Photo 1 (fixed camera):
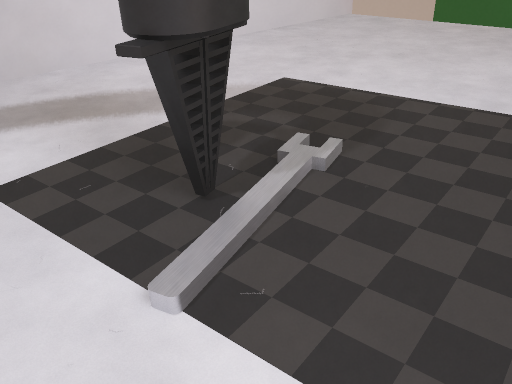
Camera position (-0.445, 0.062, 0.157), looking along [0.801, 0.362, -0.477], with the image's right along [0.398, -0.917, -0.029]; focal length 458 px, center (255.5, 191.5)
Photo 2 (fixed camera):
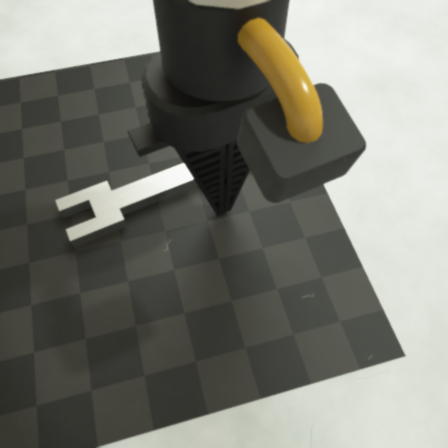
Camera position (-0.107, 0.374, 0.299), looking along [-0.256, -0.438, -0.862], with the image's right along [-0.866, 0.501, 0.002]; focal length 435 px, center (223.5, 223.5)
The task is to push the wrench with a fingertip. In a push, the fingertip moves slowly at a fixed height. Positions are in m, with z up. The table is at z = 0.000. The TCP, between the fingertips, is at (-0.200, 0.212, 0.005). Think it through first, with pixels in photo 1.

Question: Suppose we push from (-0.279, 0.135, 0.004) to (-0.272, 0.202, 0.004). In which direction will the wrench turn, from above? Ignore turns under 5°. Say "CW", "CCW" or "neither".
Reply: Center of mass: (268, 192)
Path: (262, 286) to (160, 250)
Looking along the push, its line passes 0.087 m left of the center of mass.
Pushing on the left turns it clockwise.
Answer: CW
